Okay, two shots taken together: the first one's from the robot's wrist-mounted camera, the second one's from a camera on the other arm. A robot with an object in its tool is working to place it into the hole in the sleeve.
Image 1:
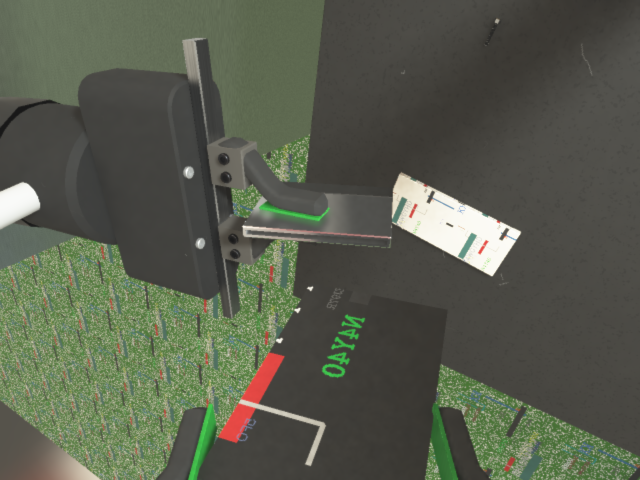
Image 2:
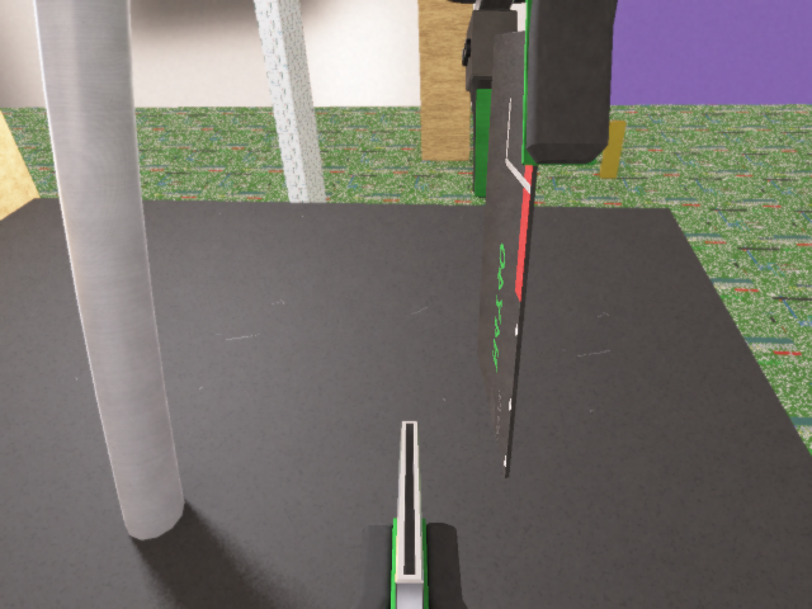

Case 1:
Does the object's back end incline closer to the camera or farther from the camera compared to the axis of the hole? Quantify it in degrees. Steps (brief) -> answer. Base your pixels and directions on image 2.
If it were straight, the object would be seen about 65° from end-on
It's seen about 56° from end-on
Its back end leans 65 - 56 = 9° closer to the camera, so its tip points farther from the camera
Answer: Closer, 9 degrees

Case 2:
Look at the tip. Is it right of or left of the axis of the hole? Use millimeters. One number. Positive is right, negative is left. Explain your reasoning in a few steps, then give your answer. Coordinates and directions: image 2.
Tip at [490, 405], hole at [409, 482]
Gap along the axis ≈ 6.4 mm
Pushed straight in, it lands at [489, 427]
Its miss has a component of 78.0 px right
Scale that way ≈ 4.22 px/mm
Offset = 78.0 / 4.22 = 18.5 mm
Answer: 18.5

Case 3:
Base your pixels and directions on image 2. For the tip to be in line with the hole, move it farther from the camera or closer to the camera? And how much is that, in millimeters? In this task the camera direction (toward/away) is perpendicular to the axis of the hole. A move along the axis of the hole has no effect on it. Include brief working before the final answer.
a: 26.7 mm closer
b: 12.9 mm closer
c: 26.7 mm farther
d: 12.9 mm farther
Image 2: tip at [490, 405], hole at [409, 482]
Image 1: tip at [376, 296], hole at [315, 237]
Let g be the gap along the axis, d the offset away from image 2's camera, and s the offset to the right in image 2
s ≈ 18.5 mm
In image 2 it looks 18.9 mm out along the axis: 0.84 g + 0.54 d - 0.05 s = 18.9
In image 1 it looks 29.9 mm across the axis (right is positive): 0.98 d + 0.2 s = 29.9
Solving: g = 6.4 mm, d = 26.7 mm
Answer: a

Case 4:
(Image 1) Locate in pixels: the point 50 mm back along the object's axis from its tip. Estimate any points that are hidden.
[340, 394]

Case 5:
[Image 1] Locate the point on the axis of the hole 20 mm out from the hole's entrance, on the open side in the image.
[305, 265]

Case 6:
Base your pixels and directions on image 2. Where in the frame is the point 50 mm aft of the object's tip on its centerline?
[503, 214]

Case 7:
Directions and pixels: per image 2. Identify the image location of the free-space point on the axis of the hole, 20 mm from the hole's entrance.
[409, 397]

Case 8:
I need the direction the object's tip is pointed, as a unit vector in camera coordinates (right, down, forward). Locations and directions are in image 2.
[0.00, 0.91, 0.42]

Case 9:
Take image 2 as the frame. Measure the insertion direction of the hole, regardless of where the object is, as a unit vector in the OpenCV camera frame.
[0.00, 0.96, 0.26]

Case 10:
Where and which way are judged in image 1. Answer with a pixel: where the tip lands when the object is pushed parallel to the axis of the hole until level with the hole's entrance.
[377, 286]
